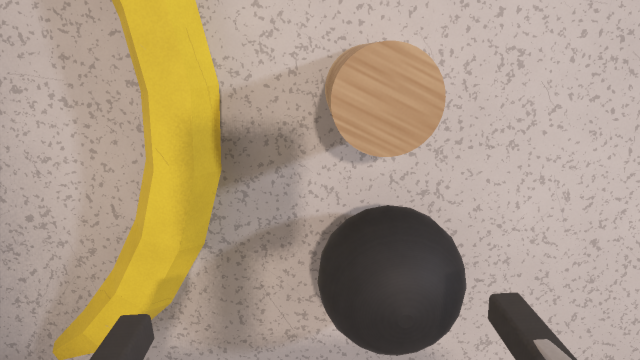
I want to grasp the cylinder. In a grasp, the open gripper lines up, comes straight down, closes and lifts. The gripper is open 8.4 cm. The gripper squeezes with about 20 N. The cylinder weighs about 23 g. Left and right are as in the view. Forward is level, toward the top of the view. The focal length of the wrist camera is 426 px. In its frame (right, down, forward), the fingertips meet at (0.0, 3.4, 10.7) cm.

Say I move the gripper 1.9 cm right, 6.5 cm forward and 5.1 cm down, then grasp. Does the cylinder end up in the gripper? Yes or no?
No
